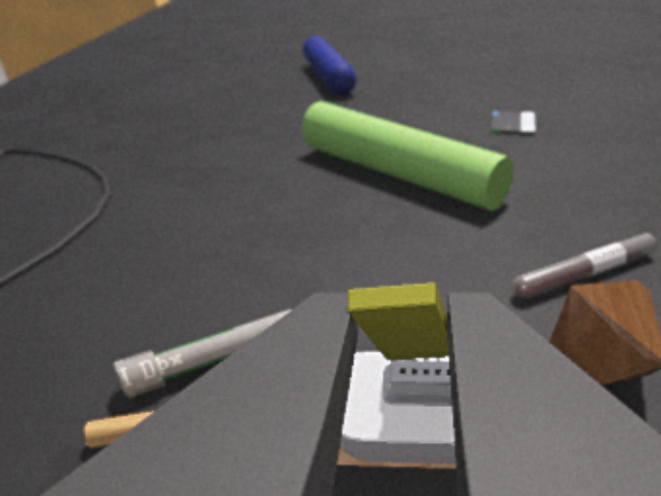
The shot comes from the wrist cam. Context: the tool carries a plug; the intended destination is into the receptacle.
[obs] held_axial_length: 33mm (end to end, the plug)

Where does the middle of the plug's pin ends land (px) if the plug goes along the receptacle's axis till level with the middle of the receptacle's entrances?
[426, 371]

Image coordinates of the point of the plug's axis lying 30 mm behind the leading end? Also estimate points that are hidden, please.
[395, 304]

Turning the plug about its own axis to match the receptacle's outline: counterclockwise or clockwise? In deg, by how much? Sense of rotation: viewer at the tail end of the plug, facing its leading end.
clockwise, 2°

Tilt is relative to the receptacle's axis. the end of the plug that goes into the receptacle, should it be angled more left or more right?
left

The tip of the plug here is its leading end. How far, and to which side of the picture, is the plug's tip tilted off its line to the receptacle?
10° to the right

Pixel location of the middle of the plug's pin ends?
[426, 359]

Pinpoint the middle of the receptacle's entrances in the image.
[426, 371]

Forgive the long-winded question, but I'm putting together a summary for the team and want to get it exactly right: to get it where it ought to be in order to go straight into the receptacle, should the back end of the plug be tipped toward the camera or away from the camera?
Away

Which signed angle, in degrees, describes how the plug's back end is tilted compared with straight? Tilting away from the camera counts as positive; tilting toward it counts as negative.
-6°

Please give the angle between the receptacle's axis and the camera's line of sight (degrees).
22°
